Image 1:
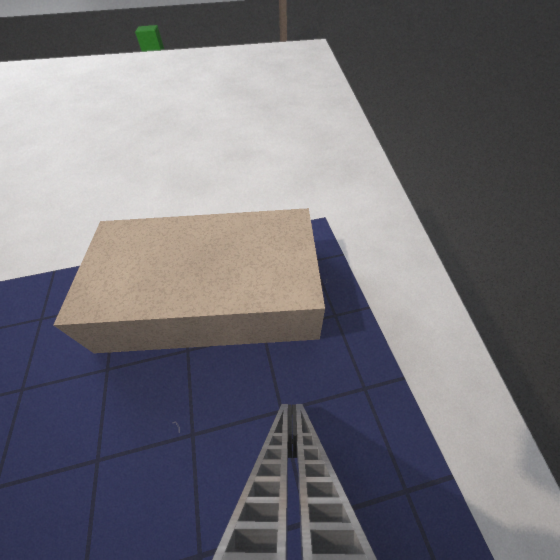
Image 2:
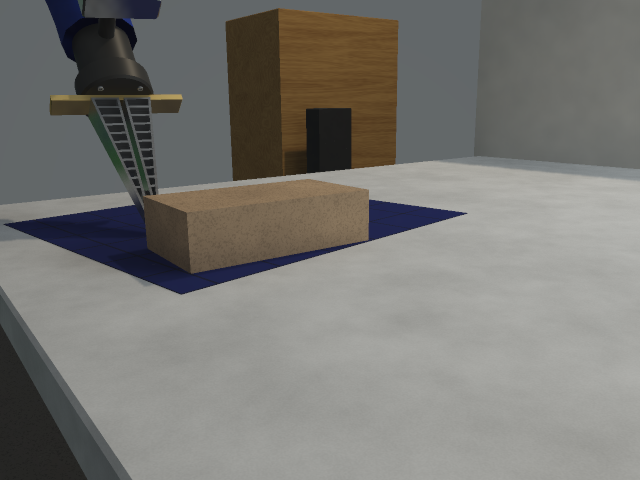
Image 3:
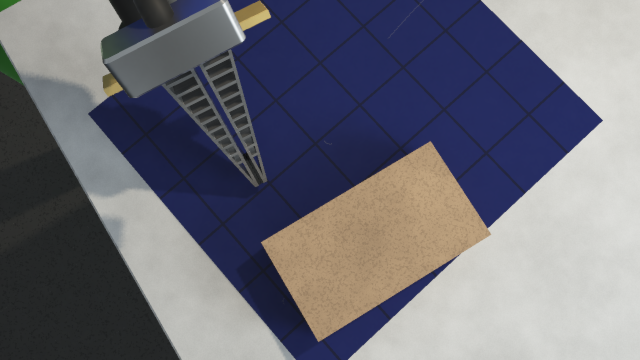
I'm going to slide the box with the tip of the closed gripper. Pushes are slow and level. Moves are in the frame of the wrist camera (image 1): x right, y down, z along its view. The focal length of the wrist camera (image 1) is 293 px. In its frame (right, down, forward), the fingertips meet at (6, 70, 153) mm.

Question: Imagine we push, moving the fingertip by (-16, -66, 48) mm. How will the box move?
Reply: It slides, and turns counterclockwise by about 20° (seen from above).
